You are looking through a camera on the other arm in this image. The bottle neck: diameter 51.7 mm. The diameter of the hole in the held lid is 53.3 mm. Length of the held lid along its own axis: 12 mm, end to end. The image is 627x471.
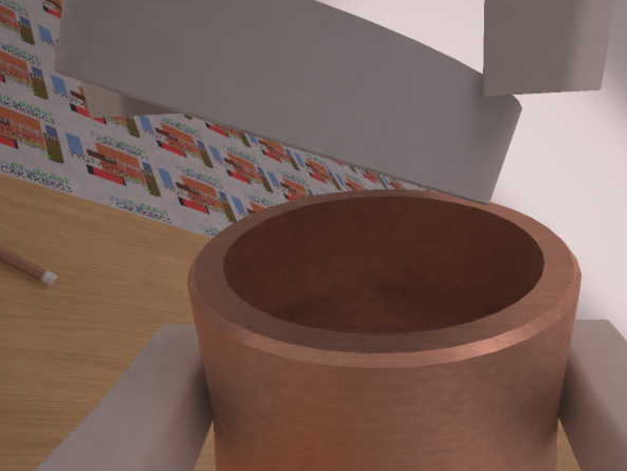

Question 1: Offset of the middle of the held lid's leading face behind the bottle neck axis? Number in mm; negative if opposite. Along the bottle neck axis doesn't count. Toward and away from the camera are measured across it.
8.9
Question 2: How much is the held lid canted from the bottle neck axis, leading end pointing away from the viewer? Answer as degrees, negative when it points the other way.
-15.1
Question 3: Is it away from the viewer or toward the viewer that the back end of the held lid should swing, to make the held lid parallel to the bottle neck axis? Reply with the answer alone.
toward
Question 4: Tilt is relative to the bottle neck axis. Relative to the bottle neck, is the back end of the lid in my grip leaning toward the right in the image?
Yes
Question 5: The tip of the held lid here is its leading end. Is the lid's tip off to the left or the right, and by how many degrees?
The left, 19.1°
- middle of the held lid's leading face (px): [287, 142]
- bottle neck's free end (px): [382, 249]
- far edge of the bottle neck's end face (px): [370, 189]
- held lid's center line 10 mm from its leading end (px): [306, 67]
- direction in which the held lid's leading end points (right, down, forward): [-0.29, 0.92, 0.25]
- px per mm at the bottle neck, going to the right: 7.4
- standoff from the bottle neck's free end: 12.5 mm
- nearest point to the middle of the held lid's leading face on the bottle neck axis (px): [381, 157]
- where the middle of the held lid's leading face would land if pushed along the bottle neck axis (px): [295, 228]
